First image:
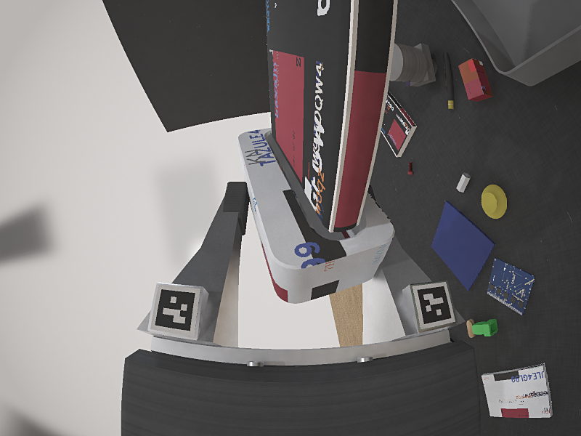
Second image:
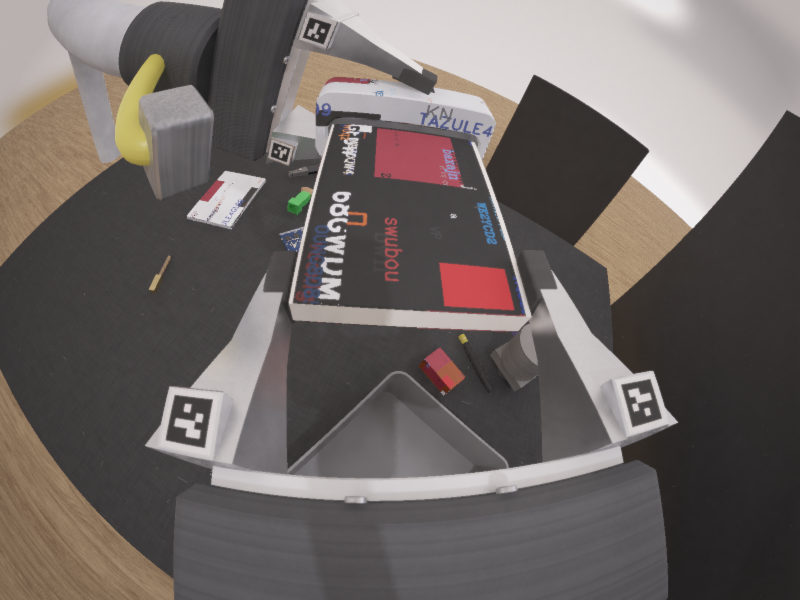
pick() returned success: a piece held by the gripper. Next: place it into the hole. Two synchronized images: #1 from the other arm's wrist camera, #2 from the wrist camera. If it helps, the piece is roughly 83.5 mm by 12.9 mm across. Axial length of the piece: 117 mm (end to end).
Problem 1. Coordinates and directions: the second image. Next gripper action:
It's lined up and straight, so slide it straight in.
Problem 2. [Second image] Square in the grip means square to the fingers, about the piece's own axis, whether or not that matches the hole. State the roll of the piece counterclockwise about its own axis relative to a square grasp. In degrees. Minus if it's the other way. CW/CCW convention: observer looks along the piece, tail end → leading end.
-7.5
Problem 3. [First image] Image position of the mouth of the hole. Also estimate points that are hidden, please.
(303, 165)
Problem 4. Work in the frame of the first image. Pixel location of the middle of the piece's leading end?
(304, 166)
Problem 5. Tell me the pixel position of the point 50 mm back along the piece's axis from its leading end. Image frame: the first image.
(306, 53)
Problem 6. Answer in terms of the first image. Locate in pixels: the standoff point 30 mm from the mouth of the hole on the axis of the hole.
(304, 102)
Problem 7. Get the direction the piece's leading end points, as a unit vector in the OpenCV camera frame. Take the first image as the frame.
[0.01, 0.71, 0.70]
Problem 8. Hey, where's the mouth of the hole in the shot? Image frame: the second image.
(404, 138)
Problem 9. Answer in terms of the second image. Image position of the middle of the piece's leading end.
(402, 139)
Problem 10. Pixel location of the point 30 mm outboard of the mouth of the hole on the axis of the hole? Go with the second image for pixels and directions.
(406, 166)
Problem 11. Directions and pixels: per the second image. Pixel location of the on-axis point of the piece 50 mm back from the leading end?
(406, 191)
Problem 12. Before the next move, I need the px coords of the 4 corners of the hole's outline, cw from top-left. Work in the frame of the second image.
(328, 118), (481, 138), (472, 162), (327, 145)
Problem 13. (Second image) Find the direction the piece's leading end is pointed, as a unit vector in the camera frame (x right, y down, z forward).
[-0.03, -0.84, 0.53]
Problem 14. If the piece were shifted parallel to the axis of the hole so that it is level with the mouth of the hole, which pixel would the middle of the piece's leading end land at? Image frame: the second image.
(402, 138)
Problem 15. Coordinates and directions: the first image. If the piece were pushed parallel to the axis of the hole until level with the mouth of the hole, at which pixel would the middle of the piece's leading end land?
(304, 166)
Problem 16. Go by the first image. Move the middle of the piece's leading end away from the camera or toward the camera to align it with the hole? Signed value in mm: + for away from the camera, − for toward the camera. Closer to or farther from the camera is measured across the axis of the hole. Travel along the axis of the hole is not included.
0.8
